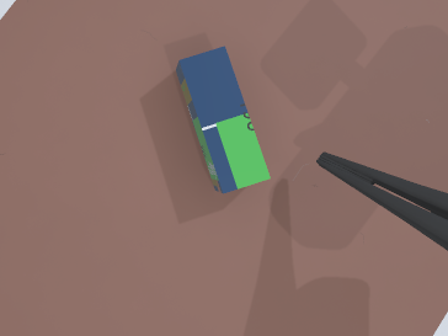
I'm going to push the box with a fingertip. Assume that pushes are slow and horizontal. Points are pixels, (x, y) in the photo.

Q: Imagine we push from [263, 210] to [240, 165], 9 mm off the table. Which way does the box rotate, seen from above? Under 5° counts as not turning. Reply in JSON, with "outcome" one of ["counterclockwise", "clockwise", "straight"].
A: {"outcome": "straight"}

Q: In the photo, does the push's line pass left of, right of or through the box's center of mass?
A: Through it
